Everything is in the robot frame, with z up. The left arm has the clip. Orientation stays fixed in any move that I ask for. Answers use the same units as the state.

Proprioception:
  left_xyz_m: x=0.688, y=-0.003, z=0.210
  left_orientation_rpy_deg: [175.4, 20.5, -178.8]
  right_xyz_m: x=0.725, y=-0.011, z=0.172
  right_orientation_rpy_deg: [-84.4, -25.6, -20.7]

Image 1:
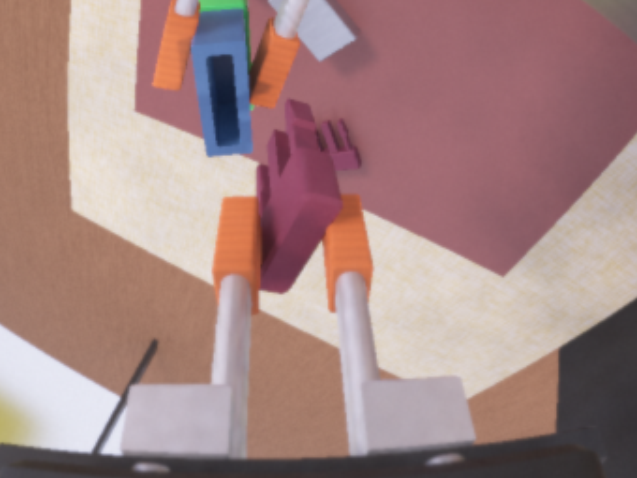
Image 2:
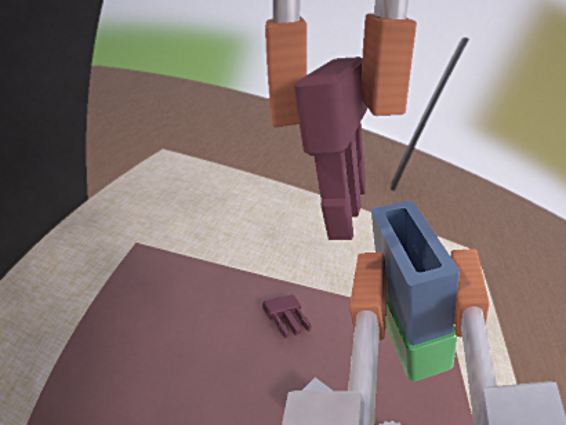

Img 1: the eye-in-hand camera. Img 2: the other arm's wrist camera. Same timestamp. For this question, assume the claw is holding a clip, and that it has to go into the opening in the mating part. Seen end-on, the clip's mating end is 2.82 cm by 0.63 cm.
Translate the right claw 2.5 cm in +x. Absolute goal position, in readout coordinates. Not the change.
x=0.750, y=-0.011, z=0.172
